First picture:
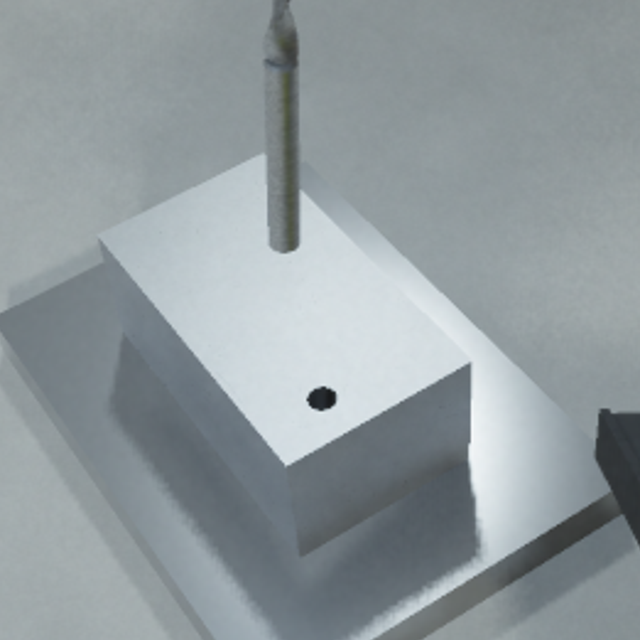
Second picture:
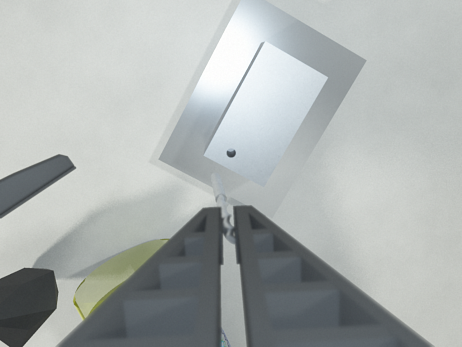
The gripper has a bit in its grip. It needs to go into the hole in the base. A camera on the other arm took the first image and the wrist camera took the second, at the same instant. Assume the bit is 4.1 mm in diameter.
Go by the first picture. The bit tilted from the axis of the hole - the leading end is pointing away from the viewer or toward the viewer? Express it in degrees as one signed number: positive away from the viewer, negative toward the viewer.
-2.9
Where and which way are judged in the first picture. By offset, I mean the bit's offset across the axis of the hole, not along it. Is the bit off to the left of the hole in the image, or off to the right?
It's off to the left.
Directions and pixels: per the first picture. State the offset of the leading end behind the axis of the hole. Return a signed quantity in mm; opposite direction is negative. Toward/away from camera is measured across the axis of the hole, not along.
-7
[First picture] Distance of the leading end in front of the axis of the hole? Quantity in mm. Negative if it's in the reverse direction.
7
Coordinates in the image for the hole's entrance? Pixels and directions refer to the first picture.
(322, 398)
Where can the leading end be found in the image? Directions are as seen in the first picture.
(284, 244)
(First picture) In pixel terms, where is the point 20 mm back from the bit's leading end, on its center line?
(282, 113)
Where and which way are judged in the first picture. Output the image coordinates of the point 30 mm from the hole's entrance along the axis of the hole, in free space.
(307, 258)
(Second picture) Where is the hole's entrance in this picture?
(231, 153)
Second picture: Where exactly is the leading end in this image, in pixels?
(215, 177)
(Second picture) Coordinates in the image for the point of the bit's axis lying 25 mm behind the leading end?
(220, 197)
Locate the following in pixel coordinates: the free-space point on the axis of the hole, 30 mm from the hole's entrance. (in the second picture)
(232, 167)
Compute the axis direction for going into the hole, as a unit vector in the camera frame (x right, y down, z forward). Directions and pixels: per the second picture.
[-0.02, -0.25, 0.97]
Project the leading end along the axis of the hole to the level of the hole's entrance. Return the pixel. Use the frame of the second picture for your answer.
(216, 156)
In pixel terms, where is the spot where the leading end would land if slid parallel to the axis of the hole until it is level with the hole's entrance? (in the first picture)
(308, 436)
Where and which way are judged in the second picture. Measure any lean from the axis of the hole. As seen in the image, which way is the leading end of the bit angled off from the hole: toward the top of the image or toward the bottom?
top
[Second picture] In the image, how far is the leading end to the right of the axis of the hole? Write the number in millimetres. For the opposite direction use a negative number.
-7
